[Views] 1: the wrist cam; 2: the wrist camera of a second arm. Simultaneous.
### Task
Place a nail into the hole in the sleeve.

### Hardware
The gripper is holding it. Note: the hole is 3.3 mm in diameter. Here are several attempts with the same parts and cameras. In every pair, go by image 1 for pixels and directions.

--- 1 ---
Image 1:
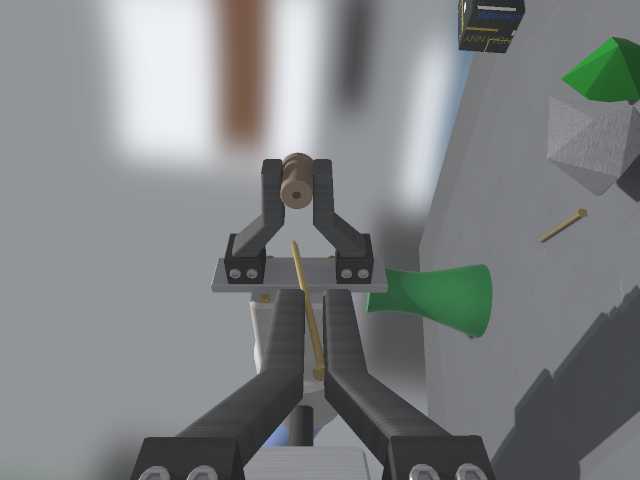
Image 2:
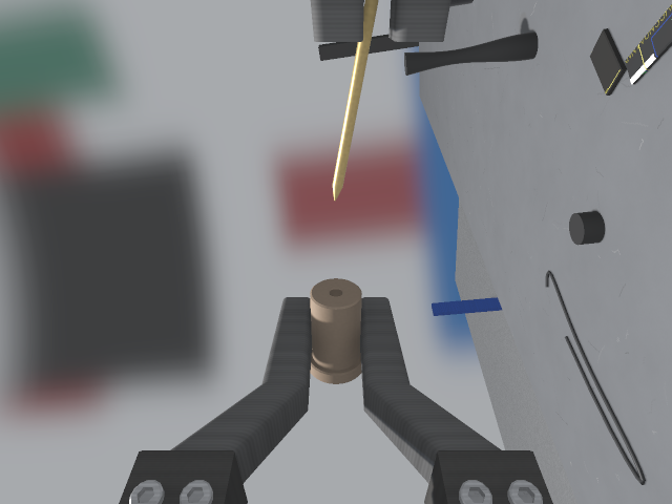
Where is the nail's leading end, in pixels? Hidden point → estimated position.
(293, 240)
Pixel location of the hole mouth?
(296, 195)
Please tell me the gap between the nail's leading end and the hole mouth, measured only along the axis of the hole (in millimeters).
25.9

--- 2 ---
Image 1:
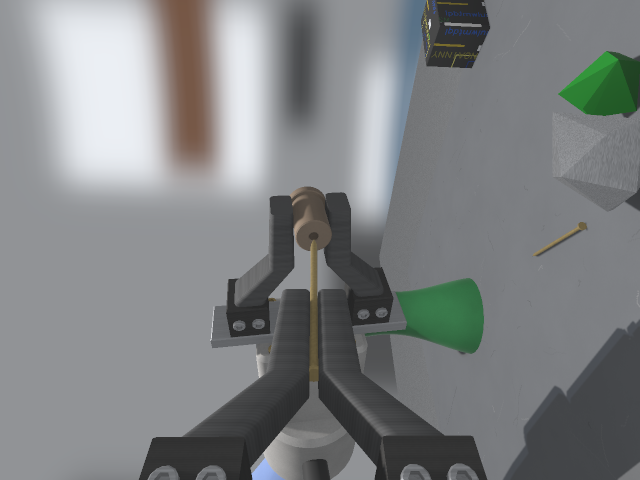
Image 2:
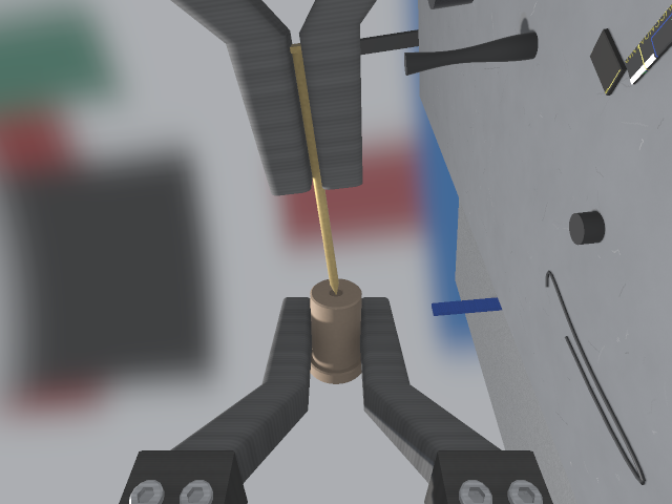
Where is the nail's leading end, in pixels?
(314, 239)
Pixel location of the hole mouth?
(313, 236)
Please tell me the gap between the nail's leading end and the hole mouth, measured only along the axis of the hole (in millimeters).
0.2

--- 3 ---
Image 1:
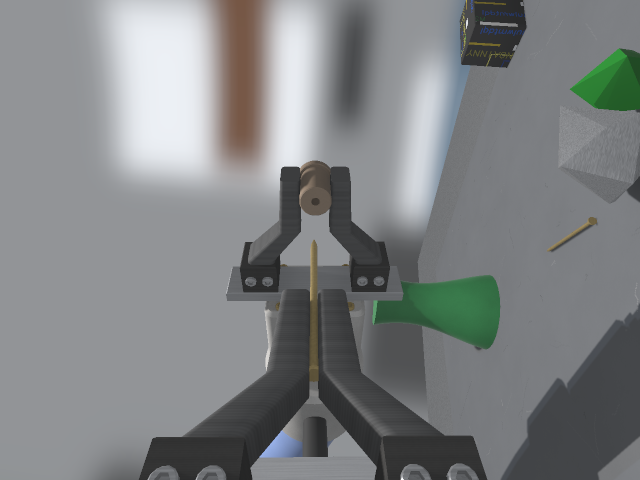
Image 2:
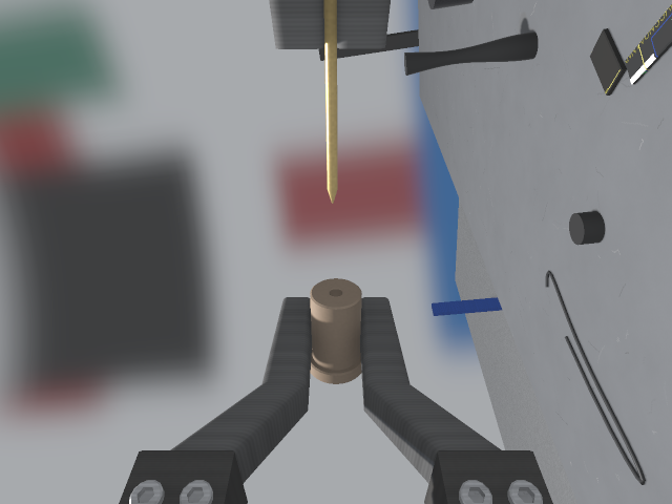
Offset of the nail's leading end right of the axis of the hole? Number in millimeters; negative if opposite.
-0.8
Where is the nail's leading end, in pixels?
(314, 239)
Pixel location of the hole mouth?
(315, 202)
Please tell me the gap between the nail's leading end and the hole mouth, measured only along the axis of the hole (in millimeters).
24.7

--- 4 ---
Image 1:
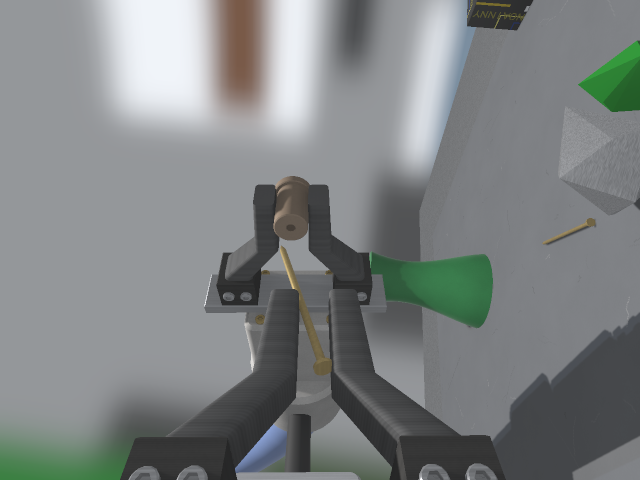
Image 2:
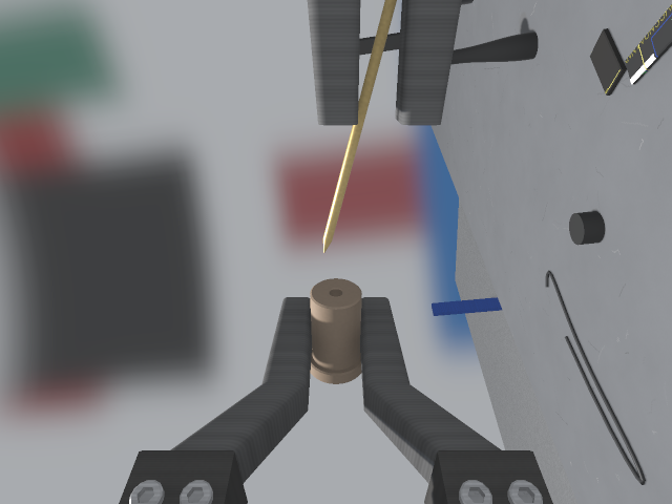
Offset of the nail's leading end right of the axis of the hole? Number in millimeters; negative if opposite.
-2.9
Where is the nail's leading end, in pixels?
(281, 245)
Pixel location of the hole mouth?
(290, 228)
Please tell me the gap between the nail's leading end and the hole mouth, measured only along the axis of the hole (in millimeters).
10.8
